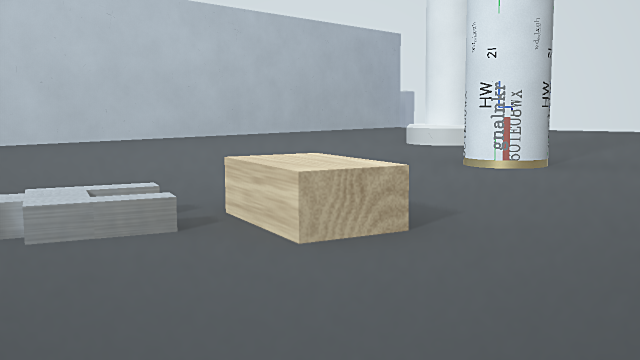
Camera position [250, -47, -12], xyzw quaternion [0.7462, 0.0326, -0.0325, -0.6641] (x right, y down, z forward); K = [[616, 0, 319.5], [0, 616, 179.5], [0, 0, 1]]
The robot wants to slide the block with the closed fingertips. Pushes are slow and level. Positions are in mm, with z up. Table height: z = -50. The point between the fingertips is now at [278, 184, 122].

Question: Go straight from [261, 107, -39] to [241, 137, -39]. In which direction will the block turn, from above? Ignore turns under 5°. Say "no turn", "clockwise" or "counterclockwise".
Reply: no turn
